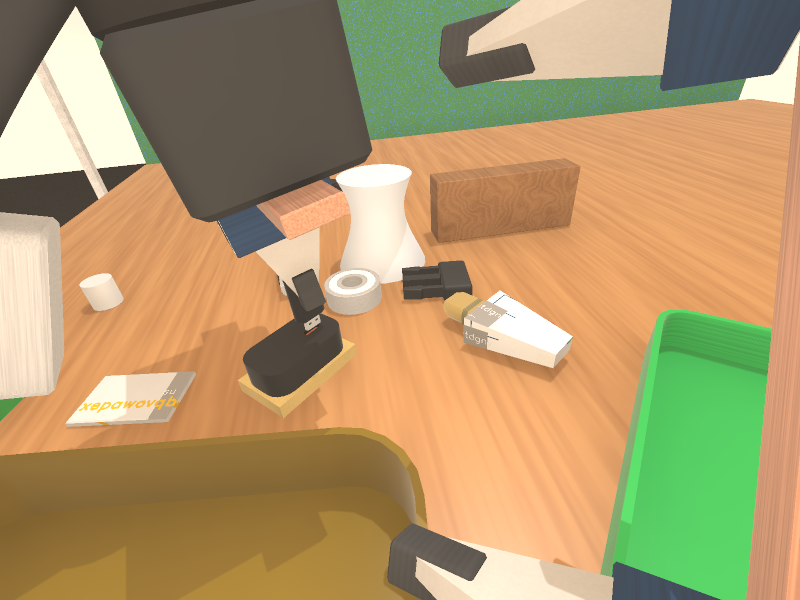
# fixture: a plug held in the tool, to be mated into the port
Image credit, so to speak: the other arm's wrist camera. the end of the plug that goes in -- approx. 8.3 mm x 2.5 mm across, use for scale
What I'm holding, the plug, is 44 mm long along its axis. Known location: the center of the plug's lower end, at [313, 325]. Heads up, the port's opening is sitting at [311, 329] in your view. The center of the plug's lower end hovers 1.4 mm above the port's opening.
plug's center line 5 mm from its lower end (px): [311, 317]
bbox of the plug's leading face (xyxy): [305, 320, 320, 330]
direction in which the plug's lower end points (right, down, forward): [0.05, 0.75, 0.65]
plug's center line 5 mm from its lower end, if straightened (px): [311, 316]
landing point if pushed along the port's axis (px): [313, 327]
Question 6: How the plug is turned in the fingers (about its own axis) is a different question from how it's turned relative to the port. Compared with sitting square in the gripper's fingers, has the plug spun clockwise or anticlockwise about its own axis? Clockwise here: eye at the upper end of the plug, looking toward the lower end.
anticlockwise
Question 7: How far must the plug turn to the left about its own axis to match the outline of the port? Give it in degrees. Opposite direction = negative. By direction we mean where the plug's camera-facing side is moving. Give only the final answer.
-7
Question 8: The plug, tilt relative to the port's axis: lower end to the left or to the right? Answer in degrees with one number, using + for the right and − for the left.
2
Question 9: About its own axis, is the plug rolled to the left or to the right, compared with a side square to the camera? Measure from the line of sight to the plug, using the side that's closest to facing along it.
right
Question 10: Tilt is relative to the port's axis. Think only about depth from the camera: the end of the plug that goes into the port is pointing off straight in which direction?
Away from the camera
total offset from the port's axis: 1 mm
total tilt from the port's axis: 7°
